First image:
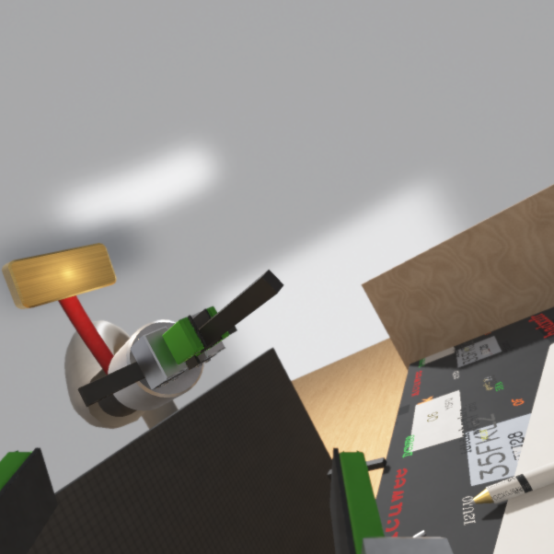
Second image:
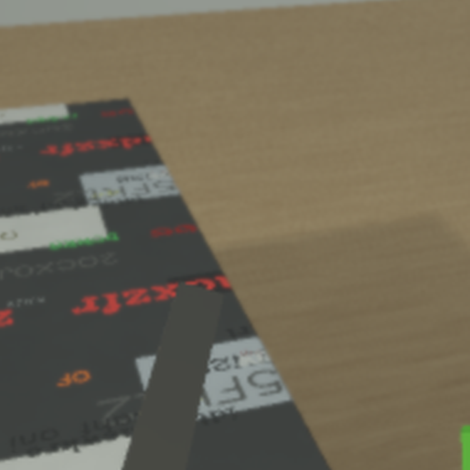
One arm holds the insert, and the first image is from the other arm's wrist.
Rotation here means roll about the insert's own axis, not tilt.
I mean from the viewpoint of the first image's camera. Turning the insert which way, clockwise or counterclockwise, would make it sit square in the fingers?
Clockwise
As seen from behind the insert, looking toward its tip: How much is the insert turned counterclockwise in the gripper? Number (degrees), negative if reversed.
-19
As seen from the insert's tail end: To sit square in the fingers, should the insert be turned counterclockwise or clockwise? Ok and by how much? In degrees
Counterclockwise, 19°
